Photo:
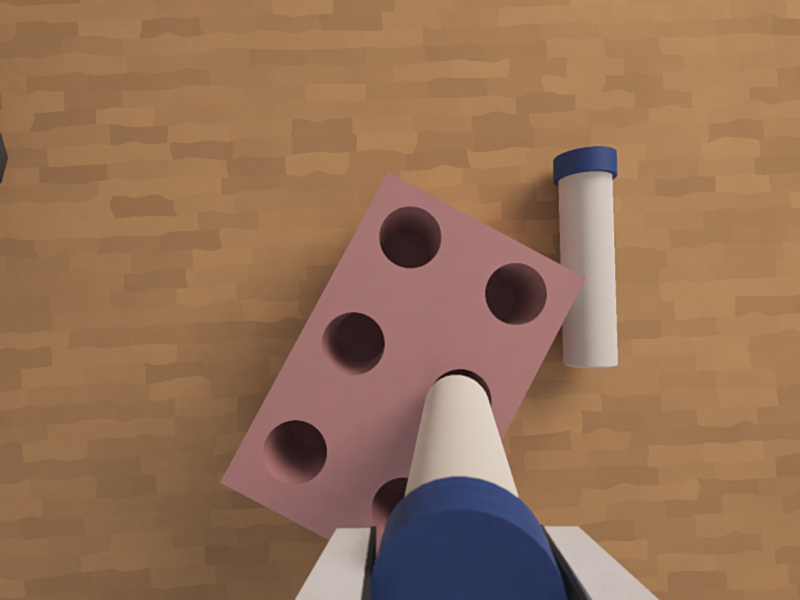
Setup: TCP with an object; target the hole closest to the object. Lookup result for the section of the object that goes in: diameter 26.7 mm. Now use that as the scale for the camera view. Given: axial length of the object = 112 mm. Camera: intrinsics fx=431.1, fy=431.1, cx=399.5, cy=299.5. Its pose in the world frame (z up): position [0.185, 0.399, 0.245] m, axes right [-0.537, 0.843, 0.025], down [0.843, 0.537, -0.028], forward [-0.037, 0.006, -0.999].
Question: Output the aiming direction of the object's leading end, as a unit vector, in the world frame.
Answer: [-0.14, 0.08, -0.99]
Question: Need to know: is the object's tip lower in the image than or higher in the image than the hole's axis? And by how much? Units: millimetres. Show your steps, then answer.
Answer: Leading end at (456, 406), hole at (460, 400)
Gap along the axis ≈ 4.0 mm
Pushed straight in, it lands at (455, 404)
Its miss has a component of 3.5 px down in the image
Scale that way ≈ 2.34 px/mm
Offset = 3.5 / 2.34 = 1.5 mm
So: 1.5 mm lower
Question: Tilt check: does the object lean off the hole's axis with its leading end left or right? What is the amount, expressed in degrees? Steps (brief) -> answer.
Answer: Leading end at (456, 406)
50 mm back along its center line: (458, 453)
If it were straight, that would be at (482, 441)
The difference has a component of 23.2 px left
At about 3.26 px/mm, that's 23.2 / 3.26 = 7.1 mm
Its back end leans asin(7.1 / 50) = 8° that way, so its leading end points right
So: 8° right
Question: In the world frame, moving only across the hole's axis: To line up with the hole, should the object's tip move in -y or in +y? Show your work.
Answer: Move right ≈ 2.2 mm, along [-0.54, 0.84, 0.00]
Move down in the image ≈ -1.5 mm, along [0.84, 0.54, 0.00]
y: 2.2 × 0.84 + -1.5 × 0.54 = 1.0 mm
So: +y
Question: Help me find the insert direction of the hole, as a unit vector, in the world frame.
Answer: [0.00, 0.00, -1.00]
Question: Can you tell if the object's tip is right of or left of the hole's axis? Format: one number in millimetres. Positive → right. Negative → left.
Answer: -2.2
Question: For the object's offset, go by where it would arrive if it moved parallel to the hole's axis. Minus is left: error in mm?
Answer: -2.2 mm
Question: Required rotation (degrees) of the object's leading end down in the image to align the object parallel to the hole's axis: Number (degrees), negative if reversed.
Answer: +4
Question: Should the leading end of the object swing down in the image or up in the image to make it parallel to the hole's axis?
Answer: down
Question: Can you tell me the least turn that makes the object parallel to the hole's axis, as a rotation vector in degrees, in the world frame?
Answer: [-5, -8, 0]
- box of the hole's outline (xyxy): [428, 369, 491, 432]
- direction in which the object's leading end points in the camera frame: [0.12, -0.04, 0.99]
